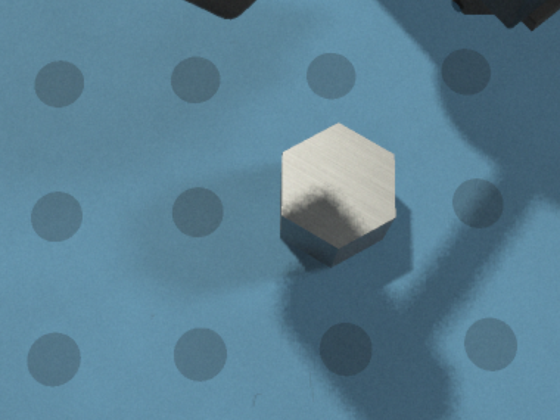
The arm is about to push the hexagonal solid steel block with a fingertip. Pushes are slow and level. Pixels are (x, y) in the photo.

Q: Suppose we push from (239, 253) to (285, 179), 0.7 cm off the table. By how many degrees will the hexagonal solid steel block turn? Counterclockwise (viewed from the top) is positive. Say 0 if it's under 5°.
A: -21
